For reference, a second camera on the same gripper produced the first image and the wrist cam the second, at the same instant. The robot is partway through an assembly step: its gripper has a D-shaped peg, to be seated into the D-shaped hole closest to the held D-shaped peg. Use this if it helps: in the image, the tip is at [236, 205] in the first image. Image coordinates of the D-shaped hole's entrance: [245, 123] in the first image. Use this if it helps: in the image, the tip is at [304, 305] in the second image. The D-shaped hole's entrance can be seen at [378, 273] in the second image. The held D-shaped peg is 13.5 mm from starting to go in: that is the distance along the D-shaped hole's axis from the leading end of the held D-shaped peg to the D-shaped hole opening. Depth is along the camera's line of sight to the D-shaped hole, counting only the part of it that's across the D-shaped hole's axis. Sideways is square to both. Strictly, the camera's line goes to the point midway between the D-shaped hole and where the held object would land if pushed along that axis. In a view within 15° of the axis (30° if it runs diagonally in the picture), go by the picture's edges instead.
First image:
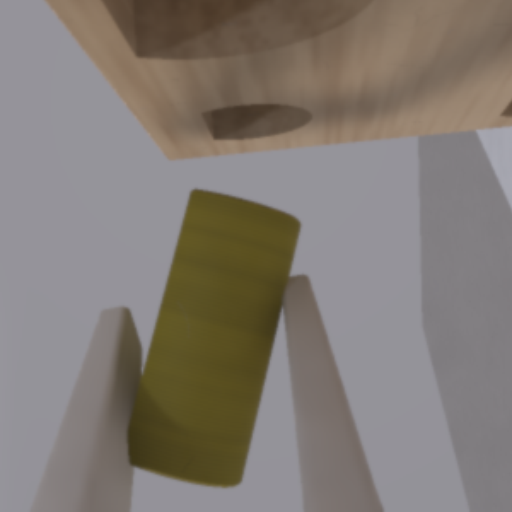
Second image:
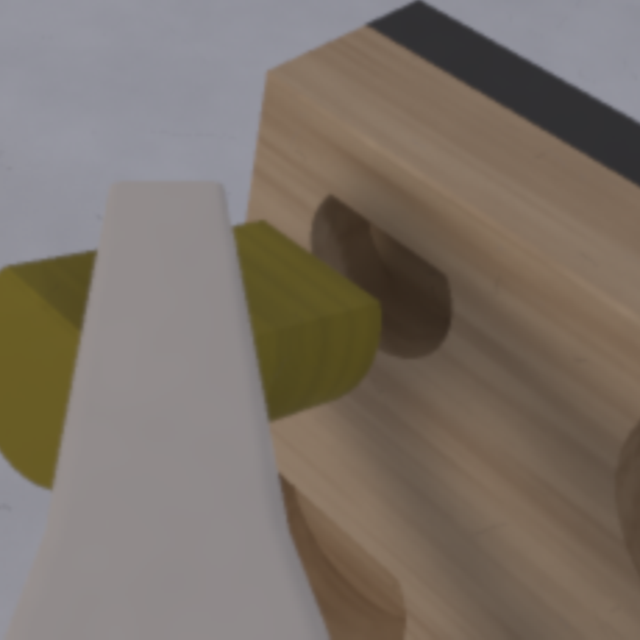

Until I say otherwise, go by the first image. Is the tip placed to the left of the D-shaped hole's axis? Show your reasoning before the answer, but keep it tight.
Tip at [236, 205], D-shaped hole at [245, 123]
Gap along the axis ≈ 13.5 mm
Pushed straight in, it lands at [230, 124]
Its miss has a component of 15.8 px to the left
Scale that way ≈ 6.05 px/mm
Offset = 15.8 / 6.05 = 2.6 mm
Final answer: yes
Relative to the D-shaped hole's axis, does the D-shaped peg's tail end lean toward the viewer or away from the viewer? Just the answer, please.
away
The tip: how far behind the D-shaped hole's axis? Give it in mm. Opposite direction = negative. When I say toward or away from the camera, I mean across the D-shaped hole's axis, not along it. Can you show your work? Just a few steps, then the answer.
The first image: tip at [236, 205], D-shaped hole at [245, 123]
The second image: tip at [304, 305], D-shaped hole at [378, 273]
Let g be the gap along the axis, d the offset away from the first image's camera, and s the offset to the right in the first image
s ≈ -2.6 mm
In the first image it looks 13.1 mm out along the axis: 0.97 g + 0.26 d = 13.1
In the second image it looks -1.4 mm across the axis (down is positive): -0.88 d + 0.48 s = -1.4
Solving: g = 13.5 mm, d = 0.2 mm
Final answer: 0.2
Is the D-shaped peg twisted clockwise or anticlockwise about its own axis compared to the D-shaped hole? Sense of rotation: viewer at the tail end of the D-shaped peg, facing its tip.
anticlockwise
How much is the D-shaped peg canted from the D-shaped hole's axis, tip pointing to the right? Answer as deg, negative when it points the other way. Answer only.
19
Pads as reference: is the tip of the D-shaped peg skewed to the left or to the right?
right
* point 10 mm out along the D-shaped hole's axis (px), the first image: [251, 182]
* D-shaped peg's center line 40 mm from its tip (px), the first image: [172, 463]
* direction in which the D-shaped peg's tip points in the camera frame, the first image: [0.25, -0.94, 0.23]
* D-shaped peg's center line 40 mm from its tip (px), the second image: [42, 372]
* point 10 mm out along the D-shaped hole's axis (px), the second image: [322, 309]
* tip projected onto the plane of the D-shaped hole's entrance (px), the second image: [381, 257]
